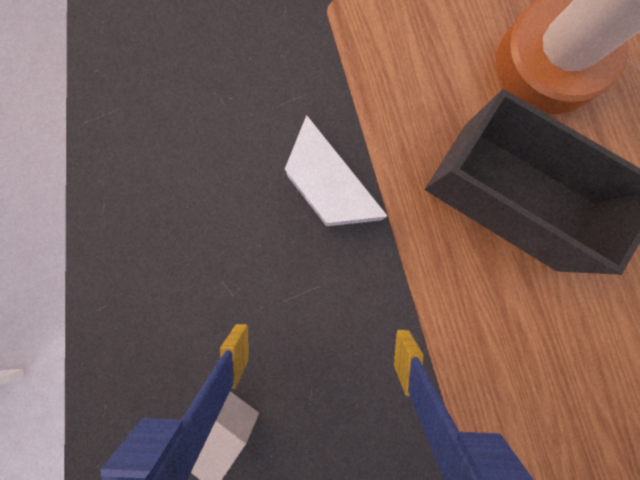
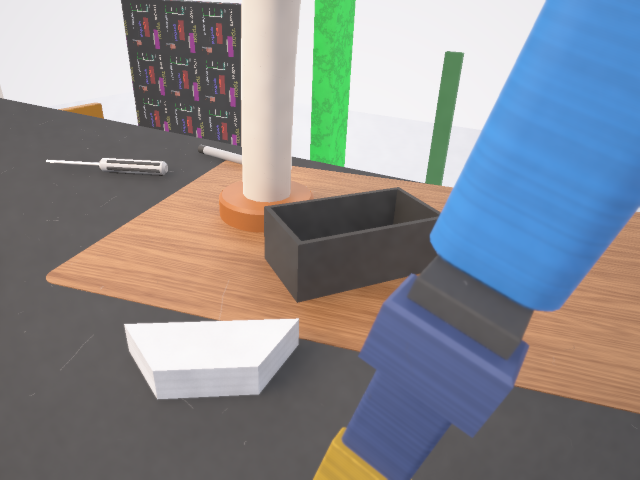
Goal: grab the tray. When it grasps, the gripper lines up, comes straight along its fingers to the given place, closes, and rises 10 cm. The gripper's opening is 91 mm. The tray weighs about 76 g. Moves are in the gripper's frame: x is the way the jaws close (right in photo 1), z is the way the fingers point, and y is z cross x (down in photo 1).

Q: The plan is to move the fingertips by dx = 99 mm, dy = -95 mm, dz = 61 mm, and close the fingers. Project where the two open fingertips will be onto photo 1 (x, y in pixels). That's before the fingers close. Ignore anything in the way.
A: [393, 192] and [511, 195]

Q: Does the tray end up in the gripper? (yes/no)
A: yes
